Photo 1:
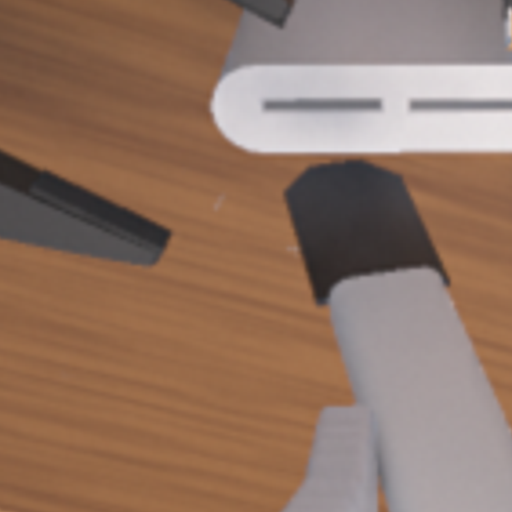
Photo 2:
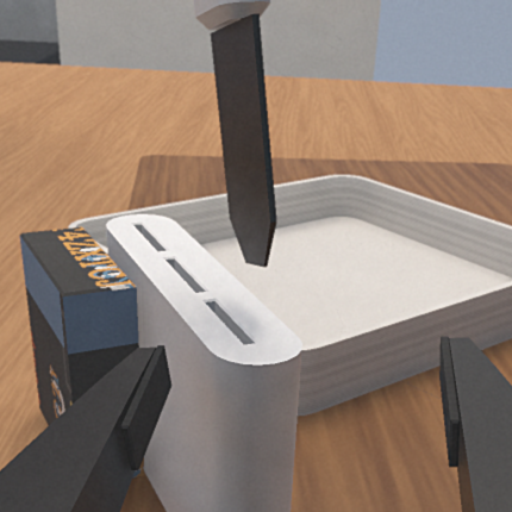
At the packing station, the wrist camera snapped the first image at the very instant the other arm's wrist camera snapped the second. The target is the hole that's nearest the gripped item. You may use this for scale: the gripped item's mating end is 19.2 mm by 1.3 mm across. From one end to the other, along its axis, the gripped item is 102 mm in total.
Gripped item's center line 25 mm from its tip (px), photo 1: (363, 239)
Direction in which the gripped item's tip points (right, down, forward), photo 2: [0.09, 0.94, 0.32]
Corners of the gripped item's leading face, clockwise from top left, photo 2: (245, 263), (248, 262), (267, 266), (264, 267)
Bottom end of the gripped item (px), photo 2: (256, 265)
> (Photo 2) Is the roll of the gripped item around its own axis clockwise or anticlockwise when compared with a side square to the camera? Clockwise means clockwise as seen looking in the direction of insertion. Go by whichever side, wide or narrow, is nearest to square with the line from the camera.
Anticlockwise
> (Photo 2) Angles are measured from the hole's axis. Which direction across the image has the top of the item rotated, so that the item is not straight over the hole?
Left
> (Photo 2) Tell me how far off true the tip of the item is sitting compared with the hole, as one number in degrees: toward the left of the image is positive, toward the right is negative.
-7°
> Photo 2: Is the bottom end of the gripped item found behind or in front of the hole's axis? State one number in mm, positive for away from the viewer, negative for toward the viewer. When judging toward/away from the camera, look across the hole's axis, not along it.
4.6
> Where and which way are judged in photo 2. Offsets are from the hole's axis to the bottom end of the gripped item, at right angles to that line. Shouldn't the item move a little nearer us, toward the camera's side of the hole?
Yes
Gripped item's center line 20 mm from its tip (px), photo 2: (245, 148)
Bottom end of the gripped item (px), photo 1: (334, 163)
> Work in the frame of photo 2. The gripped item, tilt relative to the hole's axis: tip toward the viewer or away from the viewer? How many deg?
13 deg toward
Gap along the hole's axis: 9.0 mm
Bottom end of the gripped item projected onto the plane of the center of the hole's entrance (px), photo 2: (254, 311)
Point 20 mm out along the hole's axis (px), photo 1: (311, 165)
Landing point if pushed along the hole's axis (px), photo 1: (338, 137)
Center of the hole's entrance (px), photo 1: (322, 106)
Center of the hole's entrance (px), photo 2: (229, 320)
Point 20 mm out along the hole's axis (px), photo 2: (231, 211)
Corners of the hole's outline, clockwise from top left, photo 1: (262, 101), (381, 100), (381, 111), (263, 112)
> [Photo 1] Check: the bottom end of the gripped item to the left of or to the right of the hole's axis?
Right
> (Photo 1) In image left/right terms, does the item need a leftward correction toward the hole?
Yes
